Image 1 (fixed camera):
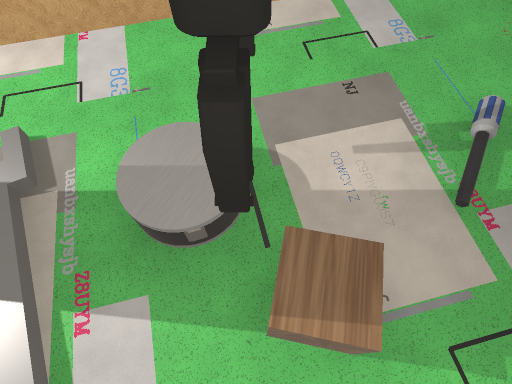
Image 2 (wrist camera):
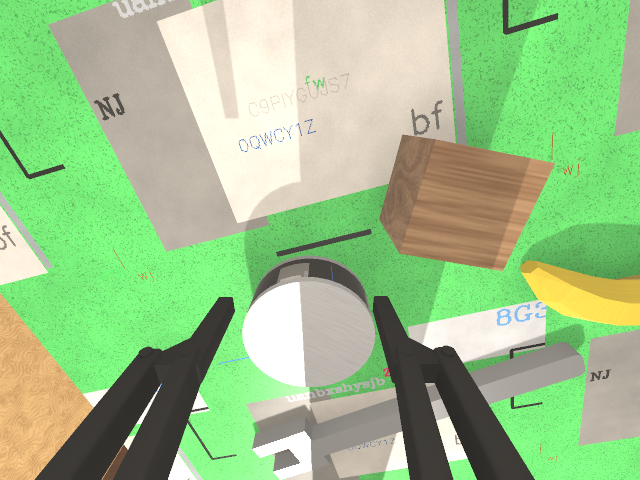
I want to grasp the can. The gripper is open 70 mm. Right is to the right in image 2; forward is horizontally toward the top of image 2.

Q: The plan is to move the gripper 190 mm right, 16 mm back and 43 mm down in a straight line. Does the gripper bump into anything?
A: Yes
